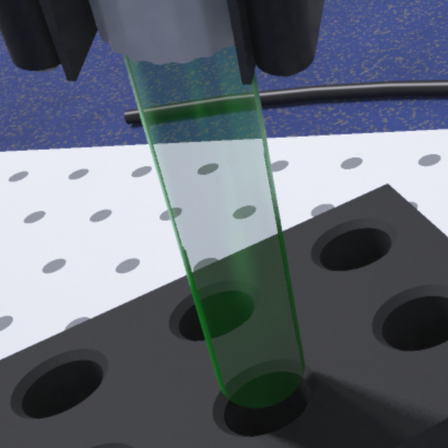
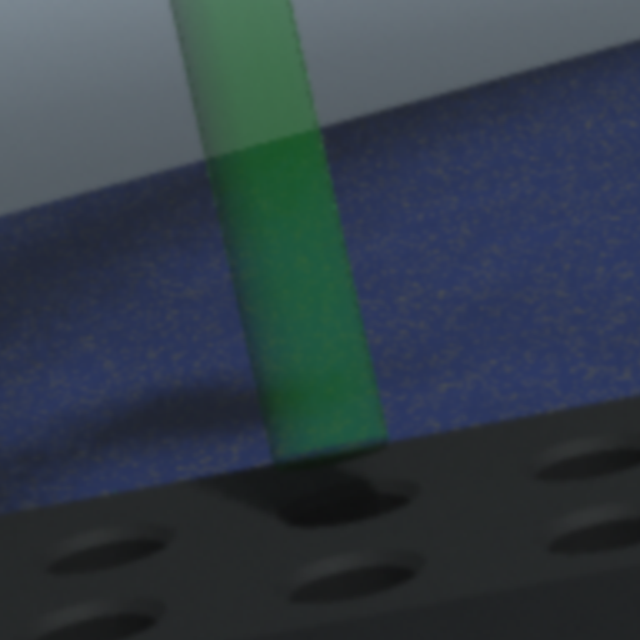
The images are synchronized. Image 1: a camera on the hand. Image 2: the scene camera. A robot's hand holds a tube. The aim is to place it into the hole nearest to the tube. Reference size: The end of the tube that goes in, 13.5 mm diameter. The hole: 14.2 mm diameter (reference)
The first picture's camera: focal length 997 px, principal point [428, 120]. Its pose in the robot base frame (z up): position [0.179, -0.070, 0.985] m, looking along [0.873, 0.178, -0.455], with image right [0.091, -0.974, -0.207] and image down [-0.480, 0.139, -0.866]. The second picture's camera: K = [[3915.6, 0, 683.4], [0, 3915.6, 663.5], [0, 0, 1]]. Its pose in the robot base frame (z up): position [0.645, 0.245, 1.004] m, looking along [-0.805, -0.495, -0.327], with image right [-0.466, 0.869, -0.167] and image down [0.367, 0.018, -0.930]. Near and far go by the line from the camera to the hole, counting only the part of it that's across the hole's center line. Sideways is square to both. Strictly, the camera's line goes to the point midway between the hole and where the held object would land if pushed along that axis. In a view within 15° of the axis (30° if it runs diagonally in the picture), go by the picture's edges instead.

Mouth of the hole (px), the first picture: [264, 396]
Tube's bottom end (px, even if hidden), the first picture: [261, 371]
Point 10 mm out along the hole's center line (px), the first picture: [246, 348]
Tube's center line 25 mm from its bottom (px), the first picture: [239, 275]
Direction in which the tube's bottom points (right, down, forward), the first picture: [0.00, 0.71, 0.70]
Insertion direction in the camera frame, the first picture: [0.21, 0.87, 0.46]
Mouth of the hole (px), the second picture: [348, 502]
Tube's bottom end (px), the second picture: [332, 459]
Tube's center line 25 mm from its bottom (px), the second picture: [285, 247]
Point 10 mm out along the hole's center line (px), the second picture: [331, 420]
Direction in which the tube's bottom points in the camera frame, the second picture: [0.22, 0.98, -0.02]
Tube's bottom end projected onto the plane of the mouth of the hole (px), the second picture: [341, 502]
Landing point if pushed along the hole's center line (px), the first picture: [271, 396]

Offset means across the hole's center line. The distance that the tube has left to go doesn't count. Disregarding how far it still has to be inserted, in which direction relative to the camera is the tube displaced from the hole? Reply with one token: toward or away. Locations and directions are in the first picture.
toward

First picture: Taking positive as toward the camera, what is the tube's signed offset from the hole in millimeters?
+1 mm

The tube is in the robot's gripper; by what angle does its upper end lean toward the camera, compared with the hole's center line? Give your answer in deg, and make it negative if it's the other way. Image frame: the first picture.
+20

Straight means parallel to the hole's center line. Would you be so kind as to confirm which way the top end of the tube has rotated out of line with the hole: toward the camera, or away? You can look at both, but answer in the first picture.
Toward

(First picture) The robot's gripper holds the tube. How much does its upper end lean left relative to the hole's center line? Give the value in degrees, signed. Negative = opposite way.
-4

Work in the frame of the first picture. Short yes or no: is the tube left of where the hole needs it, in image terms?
No

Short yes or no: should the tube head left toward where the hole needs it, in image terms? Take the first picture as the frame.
Yes

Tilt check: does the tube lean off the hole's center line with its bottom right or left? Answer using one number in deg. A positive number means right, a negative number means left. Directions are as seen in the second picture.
+1

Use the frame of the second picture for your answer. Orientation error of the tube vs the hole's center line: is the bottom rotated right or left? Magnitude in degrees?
1 degree right
